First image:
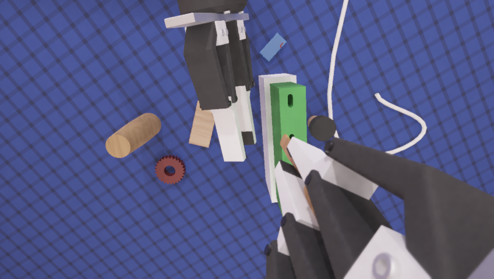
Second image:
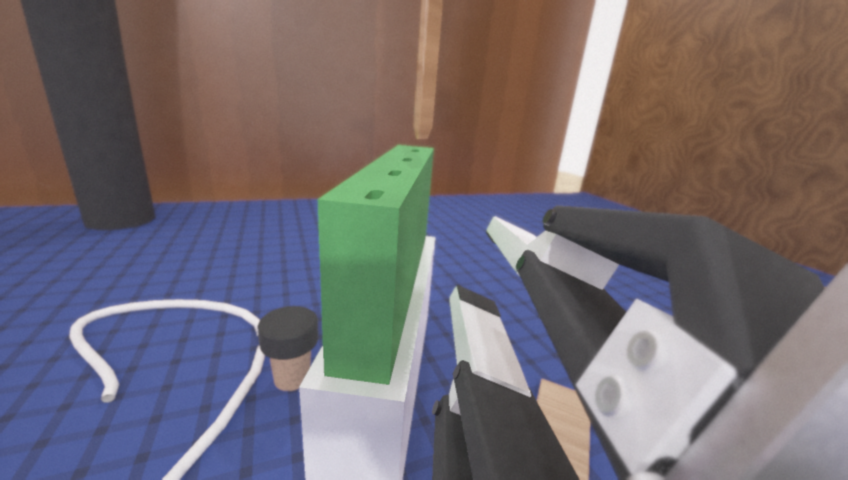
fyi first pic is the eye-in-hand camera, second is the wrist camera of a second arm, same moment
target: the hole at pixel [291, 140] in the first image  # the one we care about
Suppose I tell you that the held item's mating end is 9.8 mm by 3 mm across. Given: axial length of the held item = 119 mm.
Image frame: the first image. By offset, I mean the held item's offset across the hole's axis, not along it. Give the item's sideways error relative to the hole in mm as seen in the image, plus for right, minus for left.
-10.4 mm
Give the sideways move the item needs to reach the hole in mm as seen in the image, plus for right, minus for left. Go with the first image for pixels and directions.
+10.4 mm
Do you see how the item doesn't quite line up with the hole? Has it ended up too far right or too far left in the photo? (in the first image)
It's ended up too far left.
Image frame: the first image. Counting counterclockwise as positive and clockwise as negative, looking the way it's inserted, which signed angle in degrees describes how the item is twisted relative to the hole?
-27°
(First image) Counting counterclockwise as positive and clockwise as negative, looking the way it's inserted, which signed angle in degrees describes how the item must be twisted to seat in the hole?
27°
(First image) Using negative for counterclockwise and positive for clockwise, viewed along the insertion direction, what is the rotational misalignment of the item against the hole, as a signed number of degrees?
+27°
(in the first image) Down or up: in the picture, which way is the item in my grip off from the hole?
up
